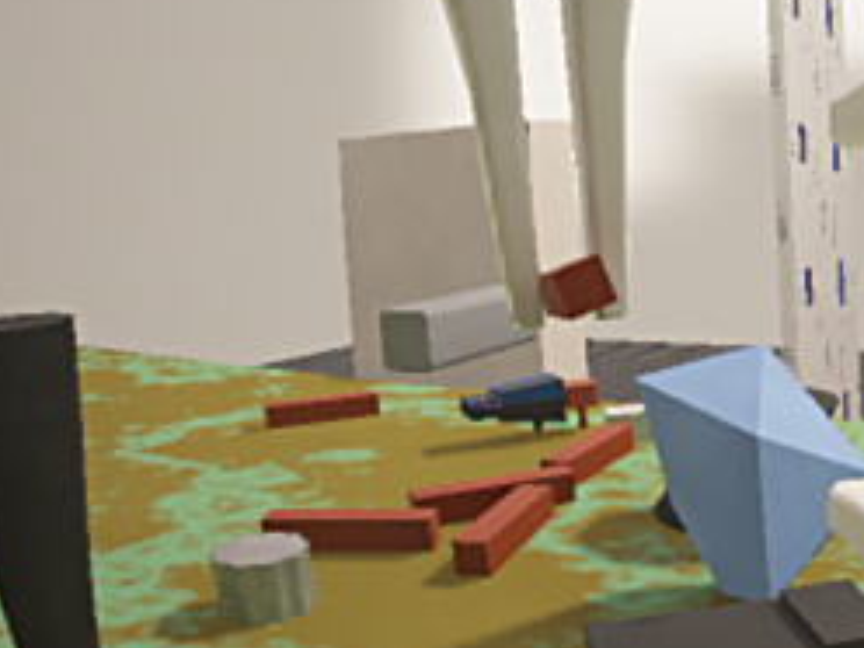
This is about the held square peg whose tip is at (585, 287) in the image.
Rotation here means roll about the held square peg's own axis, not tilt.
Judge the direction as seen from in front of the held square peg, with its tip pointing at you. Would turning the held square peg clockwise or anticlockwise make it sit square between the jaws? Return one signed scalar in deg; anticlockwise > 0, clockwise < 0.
-17

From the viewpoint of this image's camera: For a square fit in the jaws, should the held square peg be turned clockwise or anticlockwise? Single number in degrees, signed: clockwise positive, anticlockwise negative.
17

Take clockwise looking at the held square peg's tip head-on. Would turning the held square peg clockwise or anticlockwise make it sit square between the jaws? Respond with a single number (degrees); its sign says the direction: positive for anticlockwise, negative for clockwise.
-17
